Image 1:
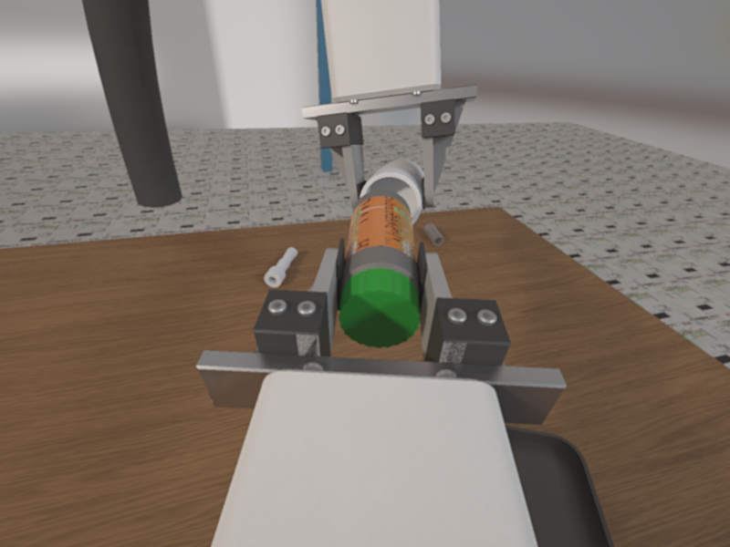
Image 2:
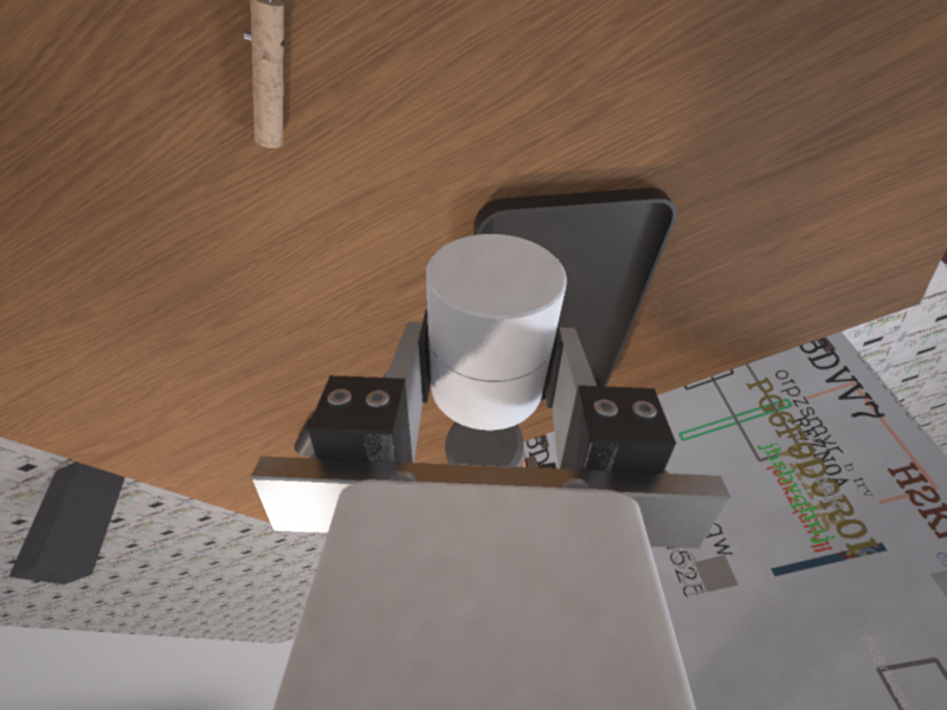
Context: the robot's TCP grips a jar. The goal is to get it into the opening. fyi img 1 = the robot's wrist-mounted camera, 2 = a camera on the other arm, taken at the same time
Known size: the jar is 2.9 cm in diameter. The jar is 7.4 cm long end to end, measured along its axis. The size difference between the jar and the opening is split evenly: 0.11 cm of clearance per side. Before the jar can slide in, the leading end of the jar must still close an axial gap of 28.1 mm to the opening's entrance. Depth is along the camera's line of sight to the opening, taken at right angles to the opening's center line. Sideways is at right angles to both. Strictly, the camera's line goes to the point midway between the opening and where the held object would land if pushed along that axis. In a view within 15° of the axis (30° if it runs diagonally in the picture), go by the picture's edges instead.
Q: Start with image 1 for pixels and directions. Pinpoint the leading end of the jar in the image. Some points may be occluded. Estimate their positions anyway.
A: [381, 214]
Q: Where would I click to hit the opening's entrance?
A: [389, 204]
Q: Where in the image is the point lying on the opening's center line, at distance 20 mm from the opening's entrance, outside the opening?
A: [383, 215]
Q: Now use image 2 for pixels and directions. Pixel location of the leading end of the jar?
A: [483, 441]
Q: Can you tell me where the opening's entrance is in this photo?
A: [486, 384]
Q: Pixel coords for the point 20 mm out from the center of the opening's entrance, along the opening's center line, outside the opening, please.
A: [483, 421]
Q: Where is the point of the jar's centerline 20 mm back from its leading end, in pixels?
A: [488, 461]
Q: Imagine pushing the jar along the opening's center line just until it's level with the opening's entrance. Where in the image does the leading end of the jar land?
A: [487, 392]
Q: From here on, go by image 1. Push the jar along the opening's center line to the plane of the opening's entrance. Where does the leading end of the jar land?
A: [390, 198]
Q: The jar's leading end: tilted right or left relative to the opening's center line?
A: Left
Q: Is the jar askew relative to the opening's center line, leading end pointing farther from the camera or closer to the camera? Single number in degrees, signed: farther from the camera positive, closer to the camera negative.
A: -5
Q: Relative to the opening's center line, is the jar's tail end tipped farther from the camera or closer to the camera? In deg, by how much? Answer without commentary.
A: Farther, 5°
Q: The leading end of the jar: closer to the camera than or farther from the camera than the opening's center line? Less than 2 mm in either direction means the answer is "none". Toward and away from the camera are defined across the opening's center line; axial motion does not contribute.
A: Closer
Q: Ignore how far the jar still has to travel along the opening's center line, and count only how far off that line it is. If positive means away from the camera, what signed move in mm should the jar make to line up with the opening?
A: +2.9 mm
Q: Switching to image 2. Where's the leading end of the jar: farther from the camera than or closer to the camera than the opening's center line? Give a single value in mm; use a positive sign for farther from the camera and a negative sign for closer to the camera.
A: -3.1
